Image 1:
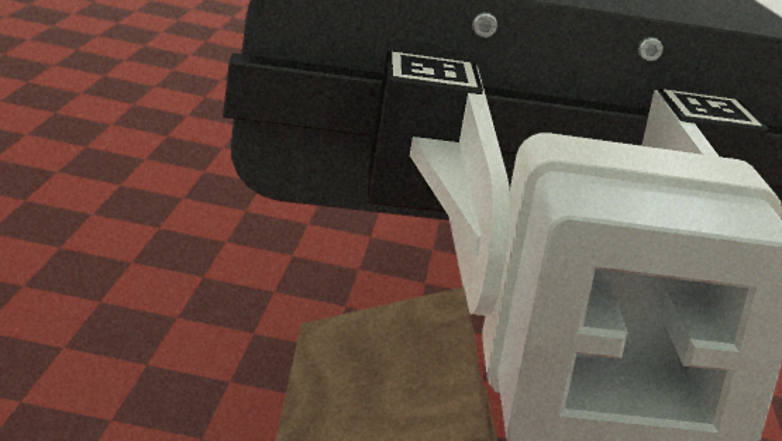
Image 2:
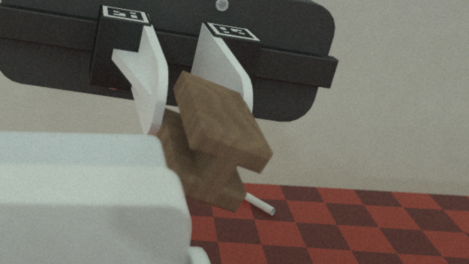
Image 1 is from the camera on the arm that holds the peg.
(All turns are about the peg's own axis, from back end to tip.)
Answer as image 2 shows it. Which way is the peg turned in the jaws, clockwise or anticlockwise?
clockwise
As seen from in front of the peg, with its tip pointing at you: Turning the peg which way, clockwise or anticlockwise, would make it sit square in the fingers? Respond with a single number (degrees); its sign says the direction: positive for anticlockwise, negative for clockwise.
14
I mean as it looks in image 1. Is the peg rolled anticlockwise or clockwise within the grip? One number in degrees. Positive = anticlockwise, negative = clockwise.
14
